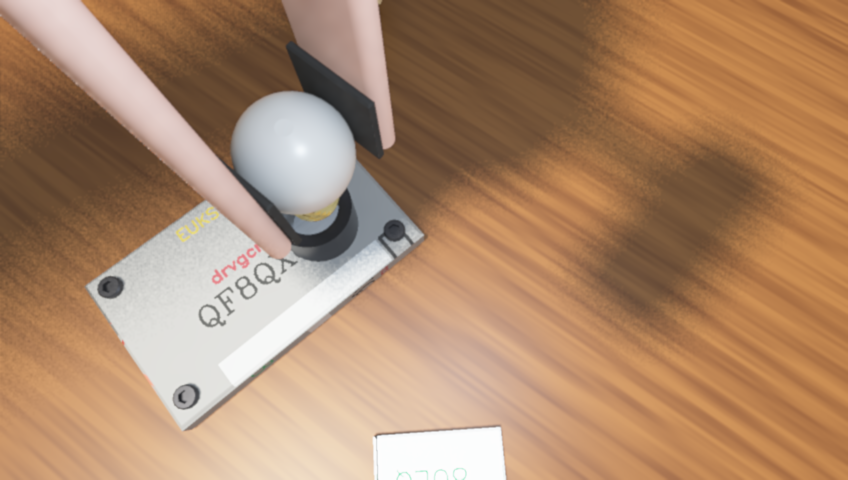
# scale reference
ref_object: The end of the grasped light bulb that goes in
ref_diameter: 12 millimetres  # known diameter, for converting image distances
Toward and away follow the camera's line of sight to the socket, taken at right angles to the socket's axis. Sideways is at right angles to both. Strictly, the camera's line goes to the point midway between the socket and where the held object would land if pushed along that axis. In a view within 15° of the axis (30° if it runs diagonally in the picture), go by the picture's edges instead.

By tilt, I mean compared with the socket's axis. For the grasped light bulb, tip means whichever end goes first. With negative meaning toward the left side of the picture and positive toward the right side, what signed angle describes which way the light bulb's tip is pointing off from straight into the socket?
-2°

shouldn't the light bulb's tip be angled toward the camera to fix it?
yes

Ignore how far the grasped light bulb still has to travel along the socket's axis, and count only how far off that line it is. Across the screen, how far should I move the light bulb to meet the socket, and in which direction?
1.8 mm to the left

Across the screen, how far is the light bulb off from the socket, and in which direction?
1.8 mm to the right

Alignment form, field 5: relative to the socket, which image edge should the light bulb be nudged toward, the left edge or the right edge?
Left edge
